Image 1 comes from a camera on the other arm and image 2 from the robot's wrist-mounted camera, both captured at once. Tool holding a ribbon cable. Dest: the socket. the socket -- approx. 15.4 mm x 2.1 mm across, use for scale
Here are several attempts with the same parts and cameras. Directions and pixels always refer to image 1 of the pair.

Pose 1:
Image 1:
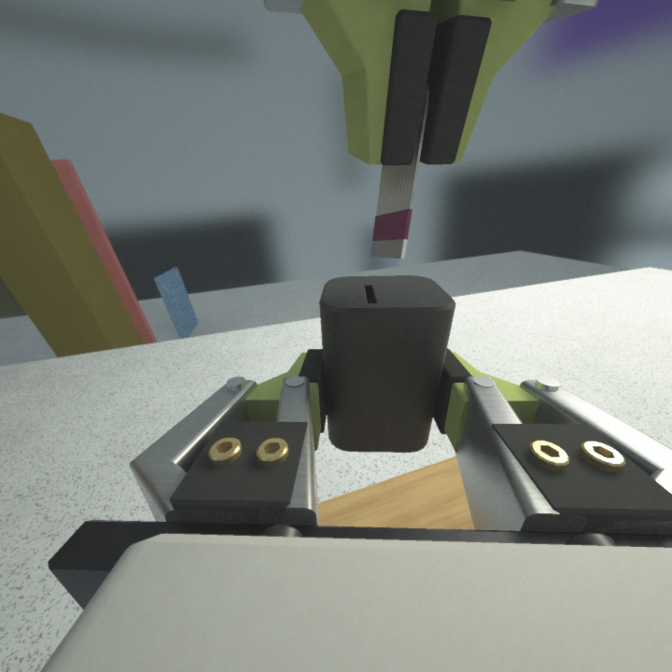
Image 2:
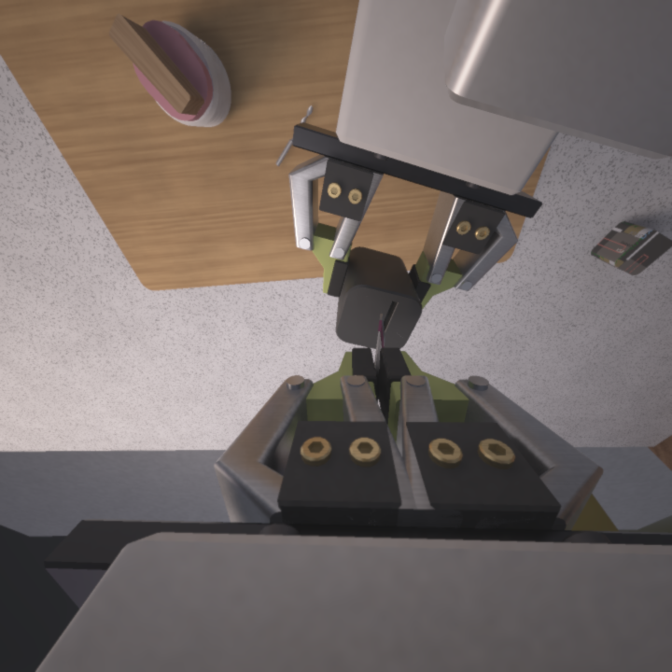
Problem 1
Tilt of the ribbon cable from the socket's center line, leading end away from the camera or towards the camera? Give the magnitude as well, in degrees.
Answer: Towards, 11 degrees
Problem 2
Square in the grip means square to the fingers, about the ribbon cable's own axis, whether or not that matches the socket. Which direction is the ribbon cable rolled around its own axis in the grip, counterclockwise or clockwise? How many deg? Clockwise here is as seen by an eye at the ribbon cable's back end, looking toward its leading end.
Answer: Counterclockwise, 9 degrees
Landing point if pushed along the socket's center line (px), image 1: (383, 293)
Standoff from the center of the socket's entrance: 9 mm

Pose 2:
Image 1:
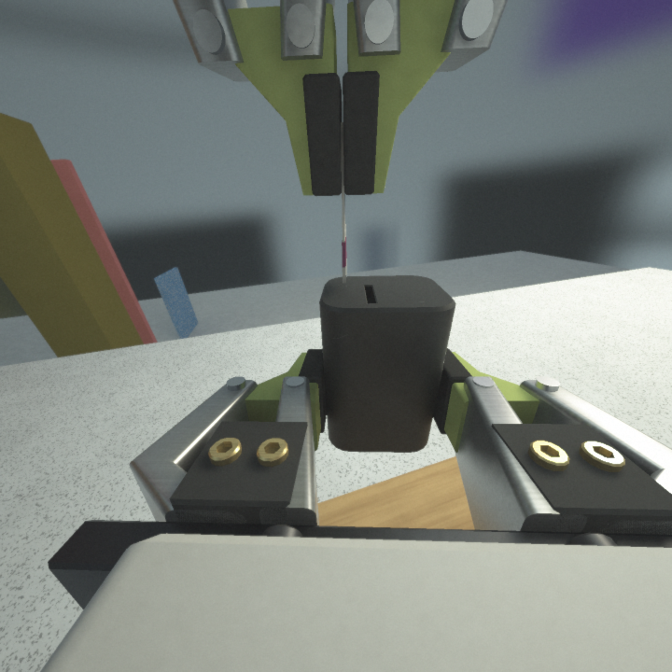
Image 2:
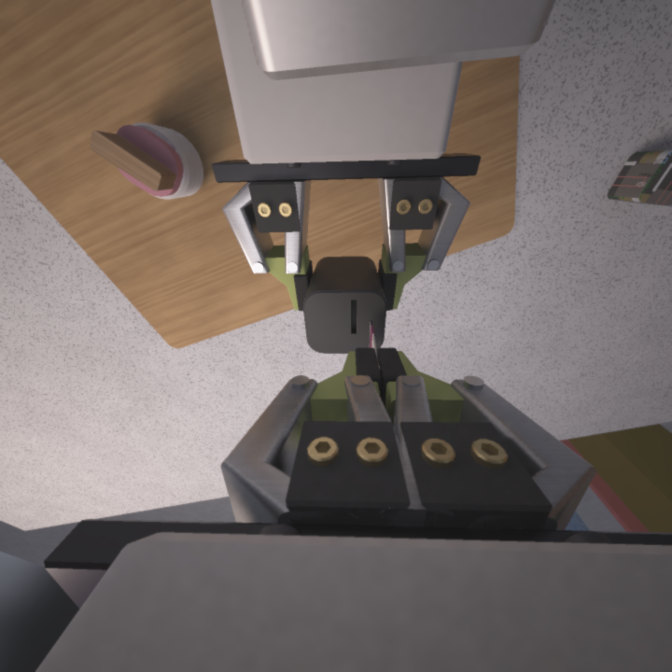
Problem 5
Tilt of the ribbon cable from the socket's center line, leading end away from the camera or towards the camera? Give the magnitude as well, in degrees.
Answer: 0 degrees
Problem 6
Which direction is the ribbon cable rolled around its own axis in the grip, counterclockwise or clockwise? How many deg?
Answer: 0 degrees
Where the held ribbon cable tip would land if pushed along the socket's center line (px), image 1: (344, 286)
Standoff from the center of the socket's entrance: 3 mm

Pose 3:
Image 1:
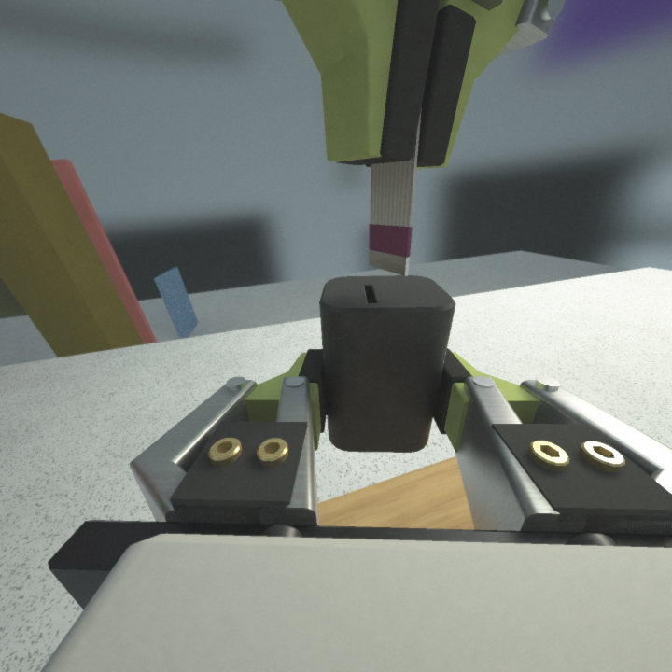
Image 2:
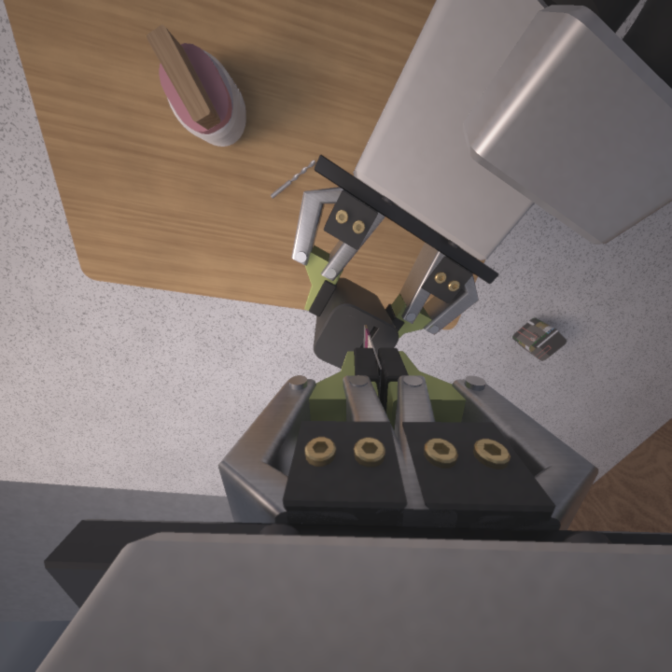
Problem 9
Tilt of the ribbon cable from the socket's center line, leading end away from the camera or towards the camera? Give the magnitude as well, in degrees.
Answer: 0 degrees
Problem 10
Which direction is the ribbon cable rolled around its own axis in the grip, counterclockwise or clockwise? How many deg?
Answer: 0 degrees
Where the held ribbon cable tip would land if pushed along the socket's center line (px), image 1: (385, 295)
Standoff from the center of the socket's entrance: 7 mm
